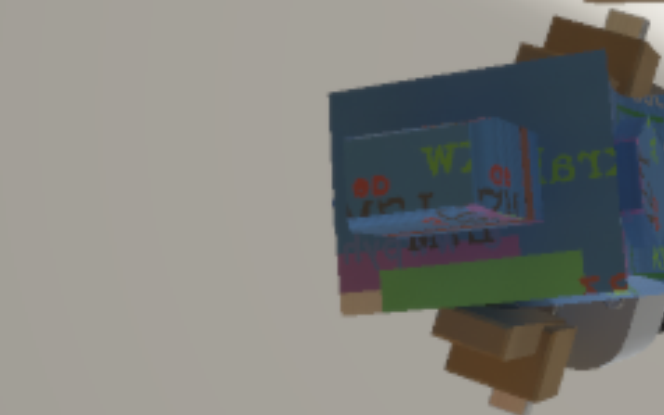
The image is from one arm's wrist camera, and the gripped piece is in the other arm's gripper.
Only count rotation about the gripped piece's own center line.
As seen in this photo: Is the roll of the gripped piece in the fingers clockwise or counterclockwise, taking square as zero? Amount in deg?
counterclockwise, 23°

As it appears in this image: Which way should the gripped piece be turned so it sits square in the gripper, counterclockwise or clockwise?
clockwise
